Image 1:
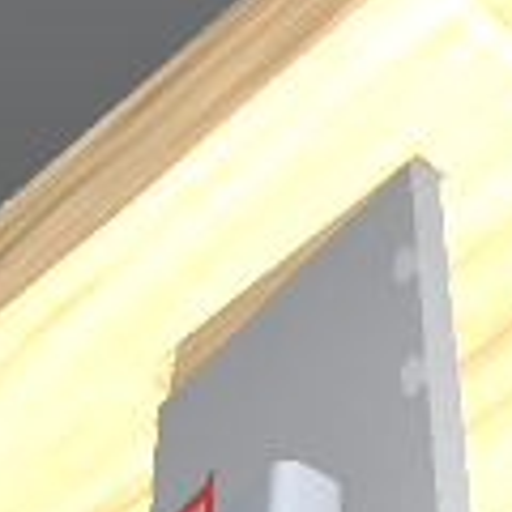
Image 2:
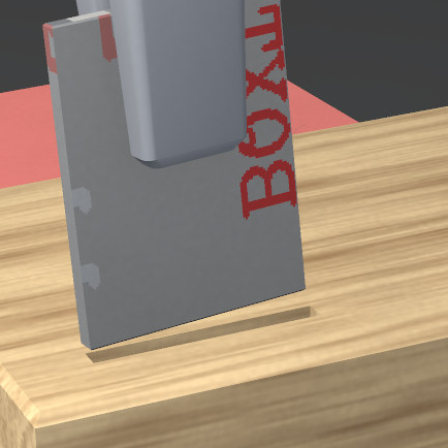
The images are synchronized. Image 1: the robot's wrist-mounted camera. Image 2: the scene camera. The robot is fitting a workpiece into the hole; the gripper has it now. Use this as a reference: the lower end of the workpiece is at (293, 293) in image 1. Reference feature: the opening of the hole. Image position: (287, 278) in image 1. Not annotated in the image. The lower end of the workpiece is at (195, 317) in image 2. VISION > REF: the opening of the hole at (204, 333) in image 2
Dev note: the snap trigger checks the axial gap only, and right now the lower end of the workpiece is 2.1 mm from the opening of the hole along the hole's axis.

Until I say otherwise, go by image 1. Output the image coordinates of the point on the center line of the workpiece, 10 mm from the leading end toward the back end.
(294, 429)
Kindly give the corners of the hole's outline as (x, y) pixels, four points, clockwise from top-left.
(138, 373), (417, 151), (448, 176), (167, 395)
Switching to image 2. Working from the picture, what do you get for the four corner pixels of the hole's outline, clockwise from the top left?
(84, 353), (310, 305), (320, 314), (93, 363)
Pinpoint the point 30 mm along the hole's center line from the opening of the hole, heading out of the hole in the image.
(193, 43)
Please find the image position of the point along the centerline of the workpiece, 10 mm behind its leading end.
(185, 221)
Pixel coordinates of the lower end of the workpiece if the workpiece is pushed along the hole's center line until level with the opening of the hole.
(196, 336)
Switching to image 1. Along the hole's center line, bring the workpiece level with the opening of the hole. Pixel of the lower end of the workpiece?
(296, 268)
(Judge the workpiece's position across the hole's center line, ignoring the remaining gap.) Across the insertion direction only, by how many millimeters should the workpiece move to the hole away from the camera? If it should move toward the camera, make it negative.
+0.8 mm
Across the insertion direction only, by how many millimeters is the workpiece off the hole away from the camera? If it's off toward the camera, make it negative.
-0.8 mm
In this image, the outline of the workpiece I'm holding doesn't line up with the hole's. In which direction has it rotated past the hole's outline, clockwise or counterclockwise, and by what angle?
Counterclockwise, 5°.
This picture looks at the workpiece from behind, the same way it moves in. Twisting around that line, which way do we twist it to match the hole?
Clockwise.
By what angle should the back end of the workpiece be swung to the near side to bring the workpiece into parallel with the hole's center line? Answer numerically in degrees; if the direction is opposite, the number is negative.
2
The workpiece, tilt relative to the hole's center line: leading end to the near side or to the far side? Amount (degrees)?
near side, 2°
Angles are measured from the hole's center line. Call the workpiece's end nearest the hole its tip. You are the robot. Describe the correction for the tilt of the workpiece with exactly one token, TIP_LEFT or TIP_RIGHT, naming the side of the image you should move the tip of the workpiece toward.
TIP_RIGHT
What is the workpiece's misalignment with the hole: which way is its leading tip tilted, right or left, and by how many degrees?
Left, 5 degrees
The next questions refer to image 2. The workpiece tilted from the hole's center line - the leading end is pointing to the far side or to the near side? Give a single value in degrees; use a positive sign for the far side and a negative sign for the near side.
-4
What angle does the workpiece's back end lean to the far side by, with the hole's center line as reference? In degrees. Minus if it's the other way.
4
